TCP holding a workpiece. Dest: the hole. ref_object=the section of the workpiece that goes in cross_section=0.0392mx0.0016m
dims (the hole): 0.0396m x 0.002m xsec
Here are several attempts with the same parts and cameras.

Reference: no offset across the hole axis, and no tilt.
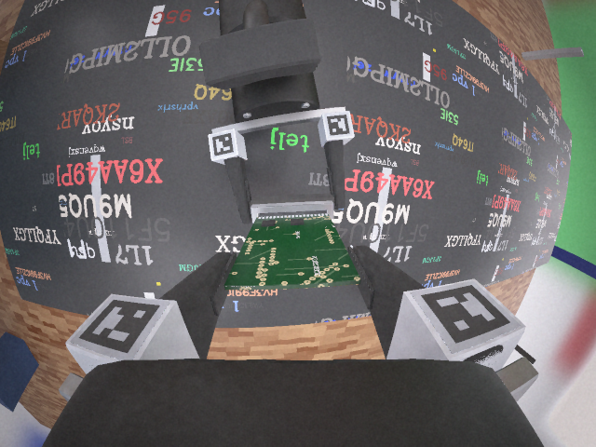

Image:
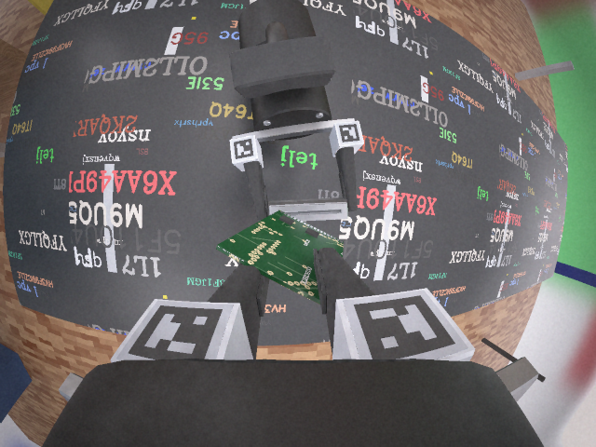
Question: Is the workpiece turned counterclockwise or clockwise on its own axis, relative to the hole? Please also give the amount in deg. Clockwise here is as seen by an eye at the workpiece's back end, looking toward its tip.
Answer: clockwise, 27°

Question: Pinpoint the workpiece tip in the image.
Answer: (310, 226)

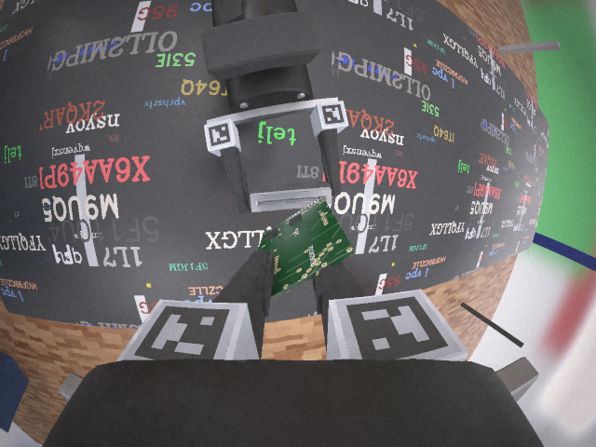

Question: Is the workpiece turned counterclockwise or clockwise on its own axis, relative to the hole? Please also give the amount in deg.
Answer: counterclockwise, 30°

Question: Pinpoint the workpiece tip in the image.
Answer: (292, 216)

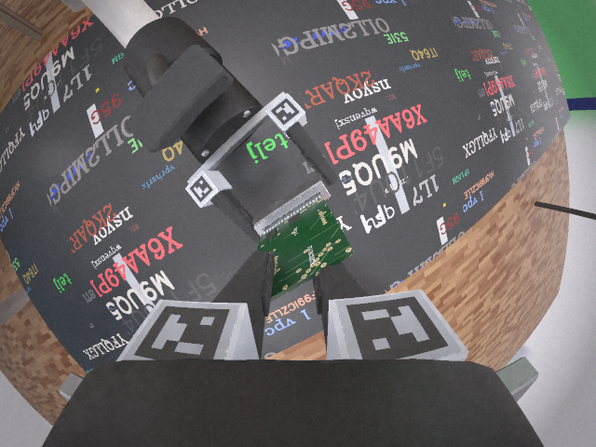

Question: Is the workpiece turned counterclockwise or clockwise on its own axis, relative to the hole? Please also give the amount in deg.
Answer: 0°

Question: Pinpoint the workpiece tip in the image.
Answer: (291, 215)

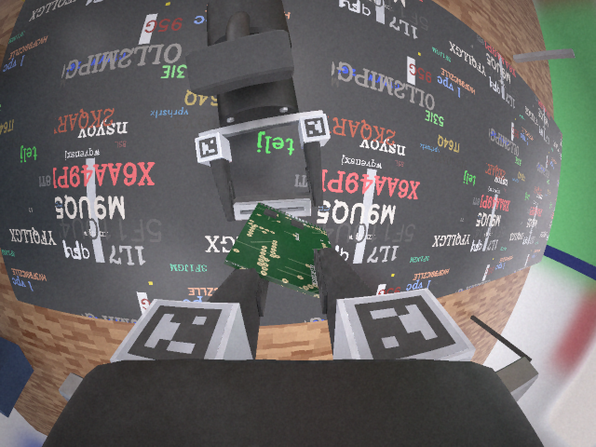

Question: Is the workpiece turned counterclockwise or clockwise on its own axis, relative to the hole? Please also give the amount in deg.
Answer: clockwise, 26°

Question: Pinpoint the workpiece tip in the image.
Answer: (291, 216)

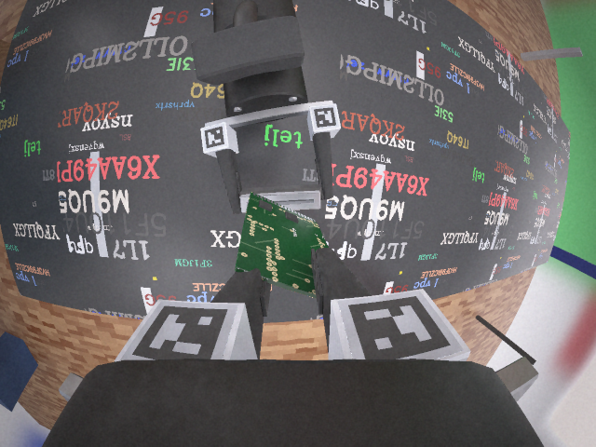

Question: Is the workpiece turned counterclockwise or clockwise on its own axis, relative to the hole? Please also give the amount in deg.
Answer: clockwise, 30°

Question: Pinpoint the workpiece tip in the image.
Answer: (283, 207)
